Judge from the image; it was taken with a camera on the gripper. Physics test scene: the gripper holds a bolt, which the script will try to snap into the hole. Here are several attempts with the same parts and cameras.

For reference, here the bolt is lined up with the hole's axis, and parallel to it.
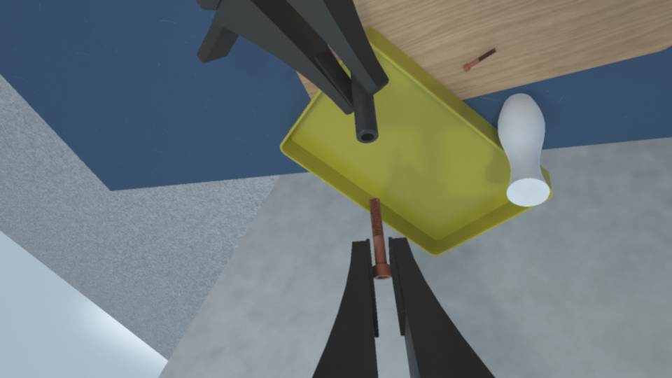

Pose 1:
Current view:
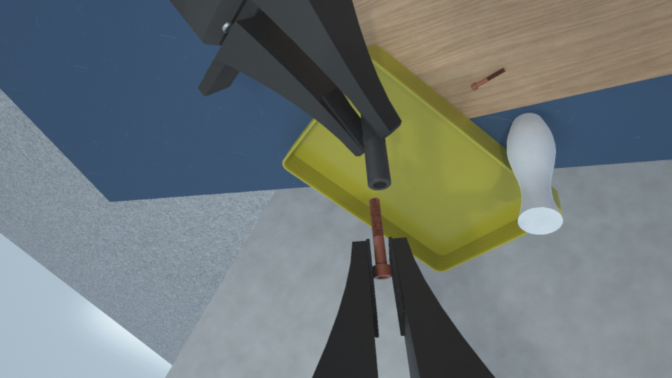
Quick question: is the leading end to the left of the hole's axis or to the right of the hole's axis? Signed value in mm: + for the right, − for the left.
-2.6
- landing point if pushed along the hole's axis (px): [372, 182]
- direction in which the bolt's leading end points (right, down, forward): [-0.05, -0.87, 0.49]

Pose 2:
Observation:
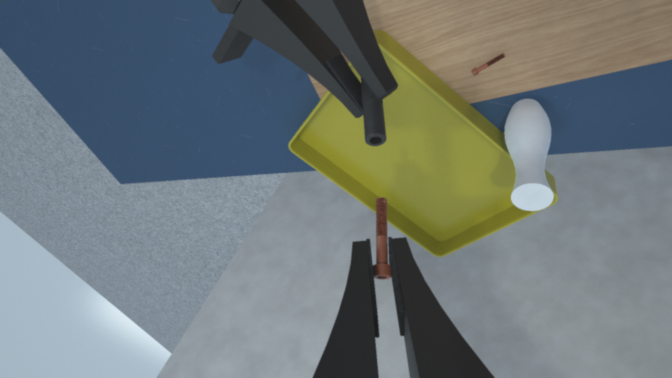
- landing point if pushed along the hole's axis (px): [375, 132]
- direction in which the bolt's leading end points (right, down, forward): [0.05, -0.88, 0.48]

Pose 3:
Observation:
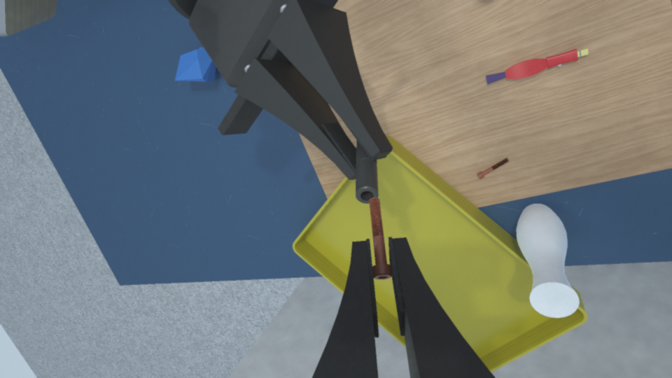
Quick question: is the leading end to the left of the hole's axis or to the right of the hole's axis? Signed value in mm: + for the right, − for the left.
2.7
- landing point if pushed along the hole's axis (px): [373, 185]
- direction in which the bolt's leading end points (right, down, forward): [-0.05, -0.87, 0.49]

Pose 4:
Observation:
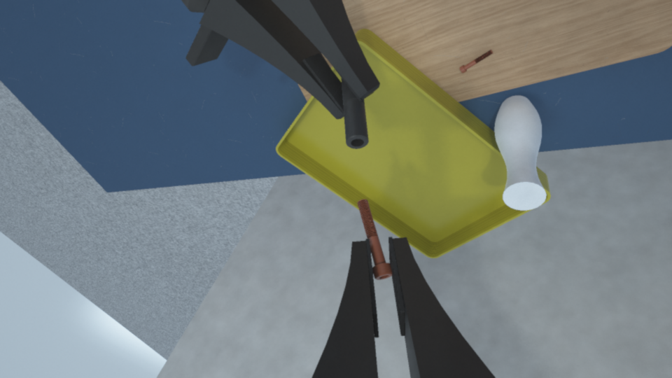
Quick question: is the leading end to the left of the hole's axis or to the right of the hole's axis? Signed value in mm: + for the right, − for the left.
-0.1
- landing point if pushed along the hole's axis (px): [357, 145]
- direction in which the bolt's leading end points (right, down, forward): [-0.21, -0.84, 0.49]

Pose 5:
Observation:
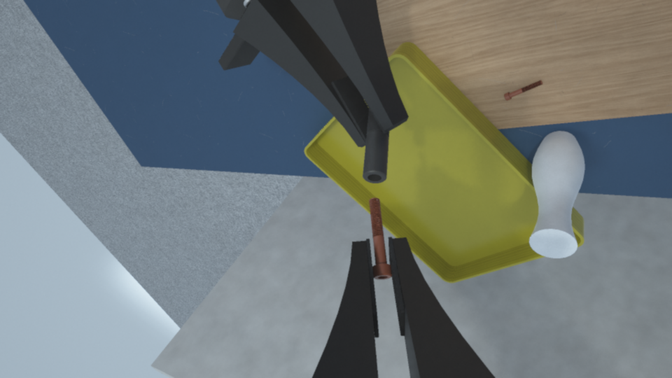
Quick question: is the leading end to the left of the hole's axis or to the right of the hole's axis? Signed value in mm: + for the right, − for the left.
0.5
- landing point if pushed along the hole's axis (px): [375, 179]
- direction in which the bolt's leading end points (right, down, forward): [-0.05, -0.87, 0.49]
